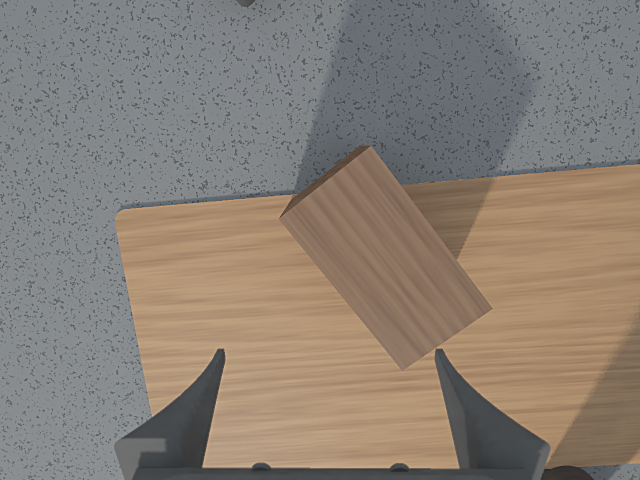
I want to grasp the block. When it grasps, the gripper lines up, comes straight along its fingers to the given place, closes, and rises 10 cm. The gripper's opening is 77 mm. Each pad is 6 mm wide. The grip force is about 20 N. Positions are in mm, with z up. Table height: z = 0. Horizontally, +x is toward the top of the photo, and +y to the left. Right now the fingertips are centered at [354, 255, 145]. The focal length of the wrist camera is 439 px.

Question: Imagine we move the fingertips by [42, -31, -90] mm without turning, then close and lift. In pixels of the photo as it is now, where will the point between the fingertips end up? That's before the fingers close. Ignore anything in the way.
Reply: [387, 205]

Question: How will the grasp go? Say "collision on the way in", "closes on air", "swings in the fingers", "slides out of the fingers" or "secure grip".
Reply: collision on the way in
